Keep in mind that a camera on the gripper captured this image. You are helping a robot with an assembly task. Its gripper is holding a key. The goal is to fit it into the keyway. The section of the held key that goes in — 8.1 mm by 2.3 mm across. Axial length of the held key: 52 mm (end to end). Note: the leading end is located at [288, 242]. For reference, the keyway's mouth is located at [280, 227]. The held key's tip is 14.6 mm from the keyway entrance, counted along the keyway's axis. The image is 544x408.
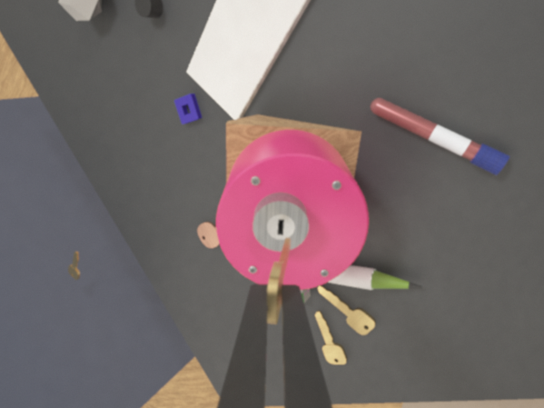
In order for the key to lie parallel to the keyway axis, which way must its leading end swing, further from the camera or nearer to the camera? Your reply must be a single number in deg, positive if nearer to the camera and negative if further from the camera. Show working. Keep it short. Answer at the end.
Leading end at [288, 242]
50 mm back along its center line: [272, 304]
If it were straight, that would be at [292, 312]
The difference has a component of 7.0 px nearer to the camera
At about 2.27 px/mm, that's 7.0 / 2.27 = 3.1 mm
Its back end leans asin(3.1 / 50) = 4° that way, so its leading end points further from the camera
So: +4
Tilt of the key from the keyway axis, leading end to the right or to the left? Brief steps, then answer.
Leading end at [288, 242]
50 mm back along its center line: [272, 304]
If it were straight, that would be at [292, 312]
The difference has a component of 19.4 px to the left
At about 2.87 px/mm, that's 19.4 / 2.87 = 6.8 mm
Its back end leans asin(6.8 / 50) = 8° that way, so its leading end points to the right
So: Right
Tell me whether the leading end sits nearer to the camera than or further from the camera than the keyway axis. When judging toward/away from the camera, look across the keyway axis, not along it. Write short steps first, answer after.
Leading end at [288, 242], keyway at [280, 227]
Gap along the axis ≈ 14.6 mm
Pushed straight in, it lands at [287, 228]
Its miss has a component of 1.9 px further from the camera
Scale that way ≈ 1.77 px/mm
Offset = 1.9 / 1.77 = 1.1 mm
So: Further
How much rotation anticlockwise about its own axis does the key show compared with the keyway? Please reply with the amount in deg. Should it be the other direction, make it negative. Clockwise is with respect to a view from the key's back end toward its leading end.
+2
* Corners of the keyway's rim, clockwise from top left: [278, 219], [284, 219], [283, 235], [277, 234]
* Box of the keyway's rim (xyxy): [277, 219, 284, 235]
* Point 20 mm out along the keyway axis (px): [281, 246]
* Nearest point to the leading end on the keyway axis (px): [281, 241]
